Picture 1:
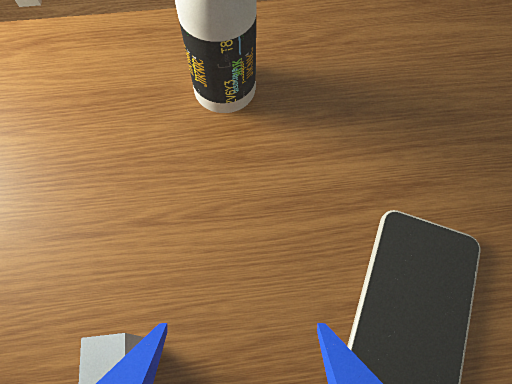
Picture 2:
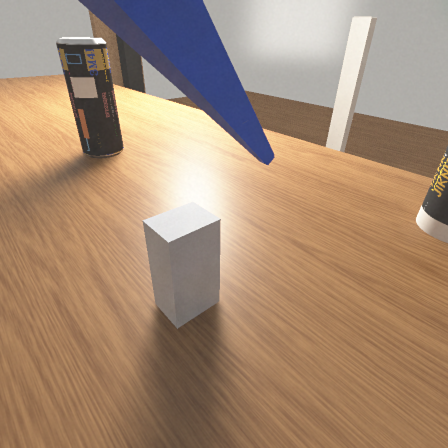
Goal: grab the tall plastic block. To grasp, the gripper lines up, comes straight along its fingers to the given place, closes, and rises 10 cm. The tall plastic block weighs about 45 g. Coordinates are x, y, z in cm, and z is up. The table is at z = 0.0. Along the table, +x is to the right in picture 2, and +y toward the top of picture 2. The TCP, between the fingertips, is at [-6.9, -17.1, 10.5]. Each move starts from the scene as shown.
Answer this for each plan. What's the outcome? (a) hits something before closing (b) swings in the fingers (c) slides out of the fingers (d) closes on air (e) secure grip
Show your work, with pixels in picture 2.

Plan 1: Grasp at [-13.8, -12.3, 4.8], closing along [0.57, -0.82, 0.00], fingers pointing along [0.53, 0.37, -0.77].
Open fingertips: [139, 219] and [199, 289]
Their height above the table: 4.8 cm
Way in: clear.
The fingers overlap it by 1.2 cm from their tips.
Width at the pads: 2.4 cm
Once gripped, the pads press on it head-on.
Weight: about 45 g
Center of mass: [185, 265]
The pads can hold that.
Answer: e

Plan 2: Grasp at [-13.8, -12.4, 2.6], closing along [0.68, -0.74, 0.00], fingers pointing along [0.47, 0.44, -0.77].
Open fingertips: [137, 250] and [209, 317]
Their height above the table: 2.6 cm
Way in: clear.
The fingers overlap it by 1.1 cm from their tips.
Width at the pads: 2.4 cm
Once gripped, the pads press on it head-on.
Weight: about 45 g
Center of mass: [185, 265]
The pads can hold that.
Answer: e

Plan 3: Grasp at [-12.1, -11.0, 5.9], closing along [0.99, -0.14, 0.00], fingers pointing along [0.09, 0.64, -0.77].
Open fingertips: [136, 213] and [263, 224]
Their height above the table: 5.9 cm
Way in: clear.
The fingers overlap it by 0.6 cm from their tips.
They meet a corner or a slope.
That's too steep for friction to hold.
Answer: c

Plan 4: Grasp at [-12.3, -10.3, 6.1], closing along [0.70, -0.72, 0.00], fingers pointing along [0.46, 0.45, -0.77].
Open fingertips: [159, 188] and [240, 235]
Their height above the table: 6.1 cm
Way in: clear.
The fingers overlap it by 0.4 cm from their tips.
Width at the pads: 2.4 cm
Once gripped, the pads press on it head-on.
Weight: about 45 g
Center of mass: [185, 265]
The pads can hold that.
Answer: e

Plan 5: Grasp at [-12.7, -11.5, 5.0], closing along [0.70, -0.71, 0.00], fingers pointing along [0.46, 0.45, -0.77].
Open fingertips: [150, 213] and [233, 269]
Their height above the table: 5.0 cm
Way in: clear.
The fingers overlap it by 1.9 cm from their tips.
Width at the pads: 2.5 cm
Once gripped, the pads press on it head-on.
Weight: about 45 g
Center of mass: [185, 265]
The pads can hold that.
Answer: e

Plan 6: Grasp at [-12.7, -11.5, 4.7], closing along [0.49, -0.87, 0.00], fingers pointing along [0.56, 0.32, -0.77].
Open fingertips: [164, 213] and [216, 282]
Their height above the table: 4.7 cm
Way in: clear.
The fingers overlap it by 2.2 cm from their tips.
Width at the pads: 2.7 cm
Once gripped, the pads press on it head-on.
Weight: about 45 g
Center of mass: [185, 265]
The pads can hold that.
Answer: e
